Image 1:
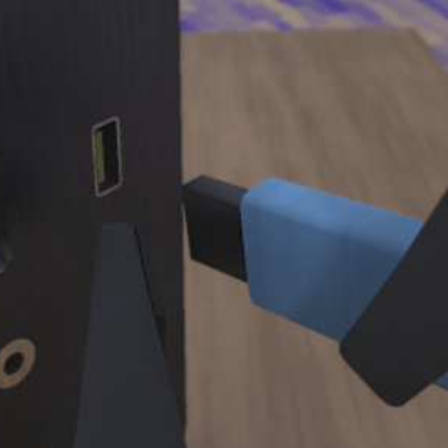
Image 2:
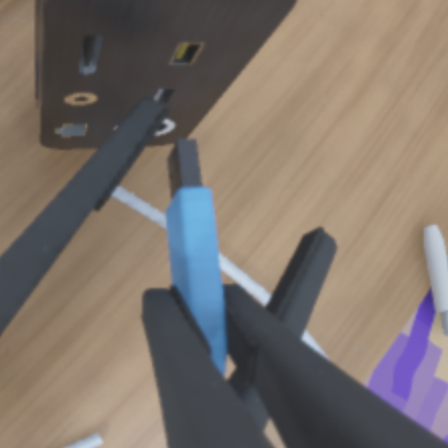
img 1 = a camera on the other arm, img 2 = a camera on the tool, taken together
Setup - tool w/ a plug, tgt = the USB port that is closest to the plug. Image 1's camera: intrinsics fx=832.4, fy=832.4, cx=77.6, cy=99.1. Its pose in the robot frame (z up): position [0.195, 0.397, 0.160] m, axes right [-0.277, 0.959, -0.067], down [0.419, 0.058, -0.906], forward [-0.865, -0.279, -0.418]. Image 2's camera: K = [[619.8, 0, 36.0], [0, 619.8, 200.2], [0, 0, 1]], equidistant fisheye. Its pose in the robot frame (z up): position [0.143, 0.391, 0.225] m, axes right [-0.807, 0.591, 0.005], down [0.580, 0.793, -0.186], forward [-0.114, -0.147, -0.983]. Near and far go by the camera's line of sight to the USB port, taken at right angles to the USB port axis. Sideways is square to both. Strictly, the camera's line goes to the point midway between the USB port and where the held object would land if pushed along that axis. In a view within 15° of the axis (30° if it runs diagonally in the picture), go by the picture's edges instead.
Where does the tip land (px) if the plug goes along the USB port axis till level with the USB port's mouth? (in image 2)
(169, 52)
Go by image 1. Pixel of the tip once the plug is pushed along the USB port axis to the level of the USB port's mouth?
(87, 162)
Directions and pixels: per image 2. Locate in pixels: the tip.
(180, 148)
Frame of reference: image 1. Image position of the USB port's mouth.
(107, 157)
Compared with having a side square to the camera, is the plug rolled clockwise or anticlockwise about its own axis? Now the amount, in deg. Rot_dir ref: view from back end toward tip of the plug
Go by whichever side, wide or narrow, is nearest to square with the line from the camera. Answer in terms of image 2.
15° clockwise
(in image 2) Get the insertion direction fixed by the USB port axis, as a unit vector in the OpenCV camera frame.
[-0.05, -0.98, 0.19]
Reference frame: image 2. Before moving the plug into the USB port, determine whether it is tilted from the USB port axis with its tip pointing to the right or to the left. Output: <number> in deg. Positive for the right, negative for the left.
-1
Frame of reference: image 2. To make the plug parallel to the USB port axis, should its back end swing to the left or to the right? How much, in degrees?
1° left
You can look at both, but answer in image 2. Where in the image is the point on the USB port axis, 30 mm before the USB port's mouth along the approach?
(200, 176)
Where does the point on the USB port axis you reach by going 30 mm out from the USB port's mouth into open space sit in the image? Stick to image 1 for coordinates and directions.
(248, 226)
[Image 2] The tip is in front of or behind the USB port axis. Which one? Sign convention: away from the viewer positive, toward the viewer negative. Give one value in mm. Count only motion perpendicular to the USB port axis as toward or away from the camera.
-2
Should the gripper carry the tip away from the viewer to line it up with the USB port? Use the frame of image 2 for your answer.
yes
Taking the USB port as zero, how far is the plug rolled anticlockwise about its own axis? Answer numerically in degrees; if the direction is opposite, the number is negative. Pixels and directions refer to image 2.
0
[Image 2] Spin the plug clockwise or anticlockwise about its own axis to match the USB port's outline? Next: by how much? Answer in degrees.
0°
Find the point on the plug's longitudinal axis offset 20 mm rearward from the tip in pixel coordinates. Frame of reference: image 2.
(190, 234)
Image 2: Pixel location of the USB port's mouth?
(186, 54)
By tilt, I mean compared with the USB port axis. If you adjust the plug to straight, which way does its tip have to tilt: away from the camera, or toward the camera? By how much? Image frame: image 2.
Toward the camera, 8 degrees
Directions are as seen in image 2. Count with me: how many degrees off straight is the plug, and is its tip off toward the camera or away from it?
8 degrees, away from the camera.
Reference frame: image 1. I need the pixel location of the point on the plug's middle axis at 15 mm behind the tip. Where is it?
(279, 247)
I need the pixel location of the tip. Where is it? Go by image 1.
(195, 216)
